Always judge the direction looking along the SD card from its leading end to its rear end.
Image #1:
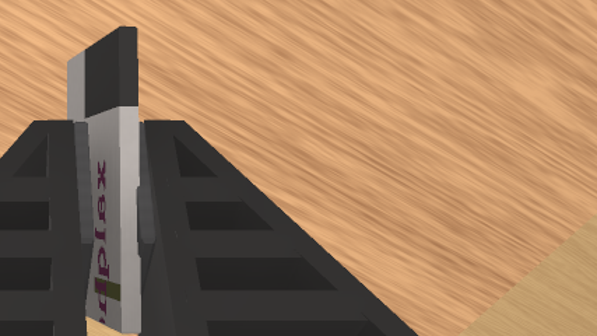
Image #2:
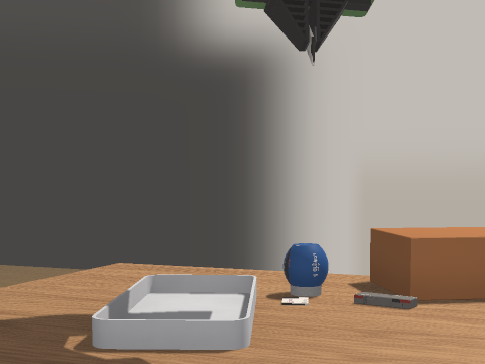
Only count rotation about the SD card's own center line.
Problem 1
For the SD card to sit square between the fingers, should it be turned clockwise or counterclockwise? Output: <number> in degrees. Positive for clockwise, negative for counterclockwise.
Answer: +10

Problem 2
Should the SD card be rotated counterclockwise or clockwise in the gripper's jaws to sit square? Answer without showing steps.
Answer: clockwise
